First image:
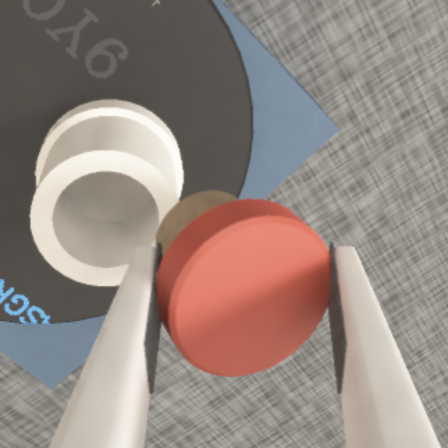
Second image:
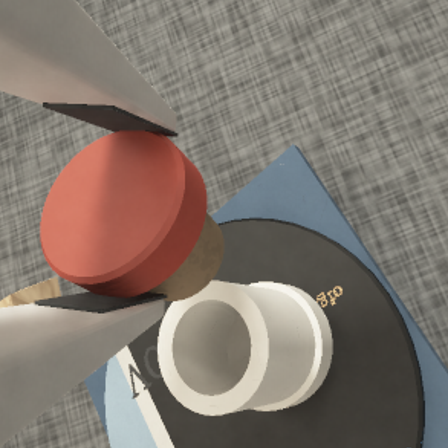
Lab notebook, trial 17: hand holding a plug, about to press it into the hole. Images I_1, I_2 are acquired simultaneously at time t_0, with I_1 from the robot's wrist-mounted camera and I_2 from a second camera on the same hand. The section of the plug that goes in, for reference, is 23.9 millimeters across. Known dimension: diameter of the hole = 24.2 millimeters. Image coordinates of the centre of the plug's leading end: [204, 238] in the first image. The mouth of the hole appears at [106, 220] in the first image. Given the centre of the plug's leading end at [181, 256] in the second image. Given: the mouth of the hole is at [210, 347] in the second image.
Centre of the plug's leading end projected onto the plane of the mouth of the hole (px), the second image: [218, 263]
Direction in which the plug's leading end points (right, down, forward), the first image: [-0.40, -0.35, 0.85]
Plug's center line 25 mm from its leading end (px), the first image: [252, 296]
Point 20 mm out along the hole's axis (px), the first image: [102, 260]

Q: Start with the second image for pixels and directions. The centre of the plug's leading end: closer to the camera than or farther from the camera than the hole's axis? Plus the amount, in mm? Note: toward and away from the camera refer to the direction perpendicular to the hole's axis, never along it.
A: Closer, 0.2 mm
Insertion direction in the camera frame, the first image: [-0.13, -0.34, 0.93]
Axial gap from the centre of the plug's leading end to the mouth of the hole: 15.1 mm

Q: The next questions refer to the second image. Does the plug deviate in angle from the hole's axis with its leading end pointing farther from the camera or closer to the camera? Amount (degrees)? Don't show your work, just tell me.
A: Farther, 3°

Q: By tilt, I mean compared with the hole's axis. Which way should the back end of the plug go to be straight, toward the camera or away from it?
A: Away from the camera, by 3°.
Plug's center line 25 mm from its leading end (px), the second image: [113, 205]

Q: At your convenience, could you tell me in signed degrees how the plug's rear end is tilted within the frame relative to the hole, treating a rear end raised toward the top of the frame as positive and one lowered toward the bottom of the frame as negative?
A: +16°

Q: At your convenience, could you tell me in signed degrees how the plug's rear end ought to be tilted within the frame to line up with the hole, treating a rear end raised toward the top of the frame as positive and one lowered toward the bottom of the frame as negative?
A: -16°
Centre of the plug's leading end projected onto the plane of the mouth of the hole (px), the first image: [199, 210]
